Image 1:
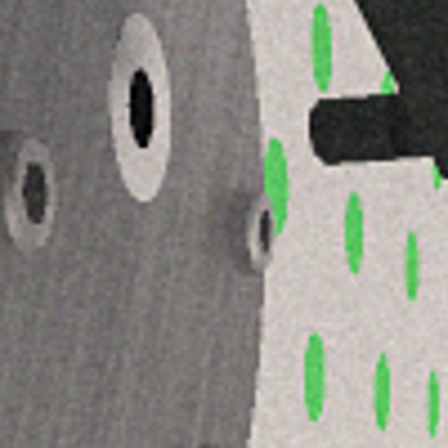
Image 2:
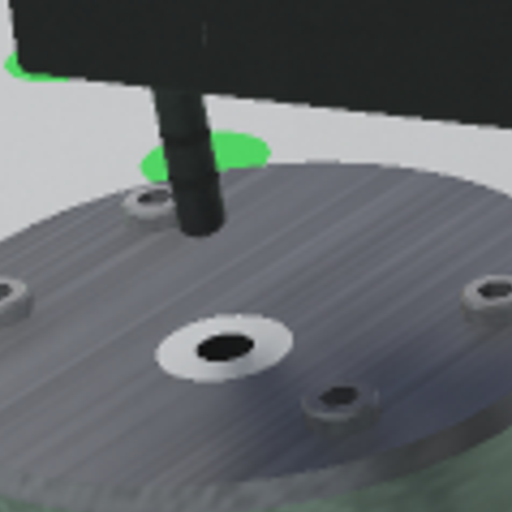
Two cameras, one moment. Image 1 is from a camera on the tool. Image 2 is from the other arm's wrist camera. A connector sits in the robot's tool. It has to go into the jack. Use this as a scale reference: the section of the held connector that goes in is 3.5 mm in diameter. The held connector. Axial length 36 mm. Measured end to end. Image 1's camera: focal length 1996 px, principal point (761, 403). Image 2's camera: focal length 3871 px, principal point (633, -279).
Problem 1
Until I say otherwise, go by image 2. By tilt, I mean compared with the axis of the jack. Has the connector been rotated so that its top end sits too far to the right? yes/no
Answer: no
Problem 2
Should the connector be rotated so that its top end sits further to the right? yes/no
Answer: yes
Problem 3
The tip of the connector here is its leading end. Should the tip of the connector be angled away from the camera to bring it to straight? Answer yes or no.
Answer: no
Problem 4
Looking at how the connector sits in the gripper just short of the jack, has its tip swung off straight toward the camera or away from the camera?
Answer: Its tip has swung 5° away from the camera.
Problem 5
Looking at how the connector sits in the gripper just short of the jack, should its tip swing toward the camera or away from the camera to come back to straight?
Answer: Its tip should swing 5° toward the camera.
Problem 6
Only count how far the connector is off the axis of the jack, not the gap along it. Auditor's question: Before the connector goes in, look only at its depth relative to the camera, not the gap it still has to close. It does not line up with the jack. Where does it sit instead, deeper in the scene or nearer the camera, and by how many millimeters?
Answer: Deeper in the scene, 1.3 mm
